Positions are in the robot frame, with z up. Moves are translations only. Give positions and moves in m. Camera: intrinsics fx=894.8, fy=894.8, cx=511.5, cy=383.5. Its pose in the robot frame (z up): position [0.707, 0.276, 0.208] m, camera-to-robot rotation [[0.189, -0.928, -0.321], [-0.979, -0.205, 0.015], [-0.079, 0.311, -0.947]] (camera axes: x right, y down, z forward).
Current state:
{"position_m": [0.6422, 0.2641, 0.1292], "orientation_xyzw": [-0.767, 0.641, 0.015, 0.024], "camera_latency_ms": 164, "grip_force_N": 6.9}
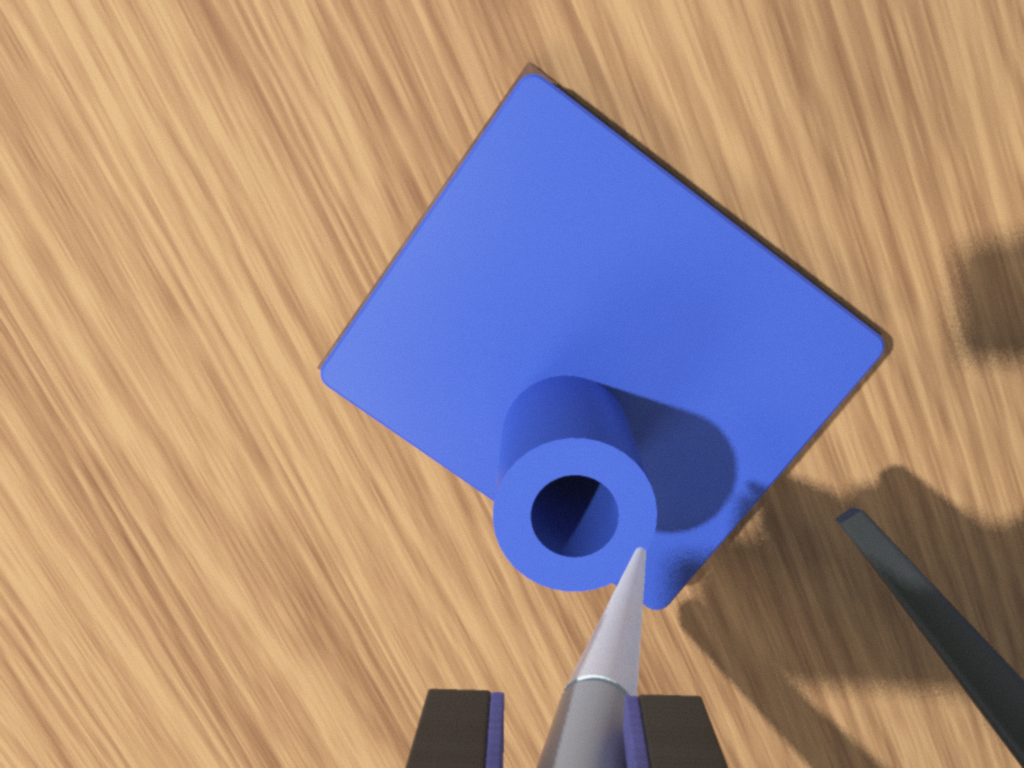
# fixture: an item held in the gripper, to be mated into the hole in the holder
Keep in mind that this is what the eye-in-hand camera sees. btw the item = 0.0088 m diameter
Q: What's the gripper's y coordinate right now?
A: 0.2641
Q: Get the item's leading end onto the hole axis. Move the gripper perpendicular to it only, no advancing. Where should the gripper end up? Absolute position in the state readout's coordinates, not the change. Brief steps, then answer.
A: Now at [0.6422, 0.2641, 0.1292]
Move by [-0.0018, 0.0096, 0.0005]
x: 0.6422 - 0.0018 = 0.6404
y: 0.2641 + 0.0096 = 0.2737
z: 0.1292 + 0.0005 = 0.1297
=> [0.6404, 0.2737, 0.1297]
